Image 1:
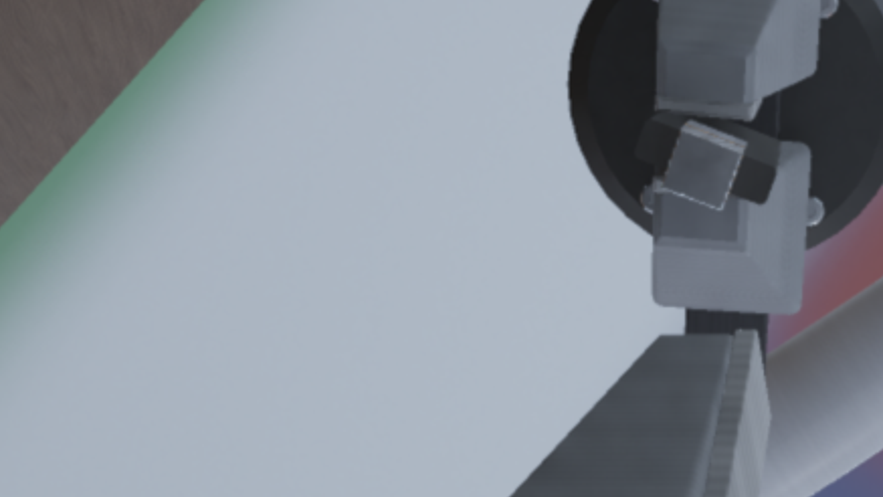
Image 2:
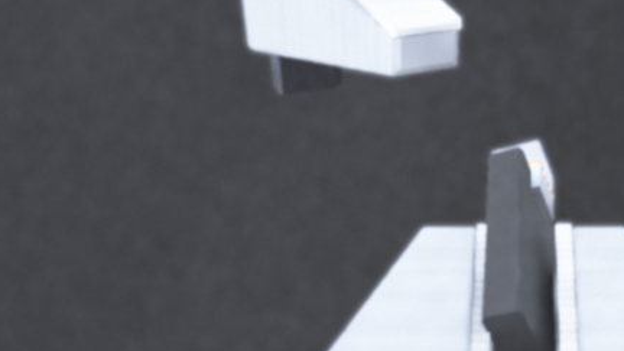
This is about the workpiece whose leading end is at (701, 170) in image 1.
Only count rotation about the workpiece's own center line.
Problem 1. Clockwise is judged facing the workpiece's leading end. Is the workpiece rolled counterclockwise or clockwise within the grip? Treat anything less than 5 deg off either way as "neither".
Clockwise
